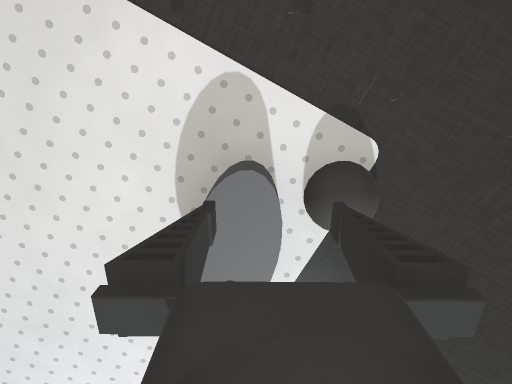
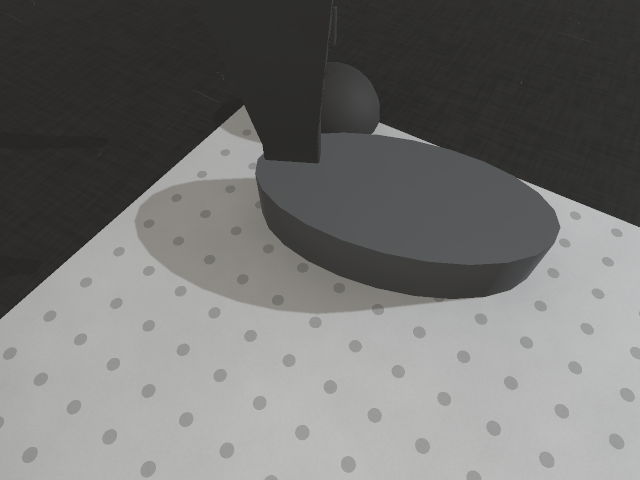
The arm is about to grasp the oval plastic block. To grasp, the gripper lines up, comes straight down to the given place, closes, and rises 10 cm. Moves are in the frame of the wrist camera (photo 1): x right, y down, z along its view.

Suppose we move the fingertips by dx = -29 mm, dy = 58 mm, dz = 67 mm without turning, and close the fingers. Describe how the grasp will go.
It's held firmly, and lifts cleanly.

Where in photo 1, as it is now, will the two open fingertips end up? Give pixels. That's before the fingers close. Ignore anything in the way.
[190, 283] and [270, 284]

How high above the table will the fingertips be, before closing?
7 mm

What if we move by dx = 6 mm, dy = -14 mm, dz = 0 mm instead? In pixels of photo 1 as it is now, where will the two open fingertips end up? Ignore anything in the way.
[227, 190] and [342, 191]

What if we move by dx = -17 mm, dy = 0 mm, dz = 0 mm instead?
[184, 216] and [299, 217]
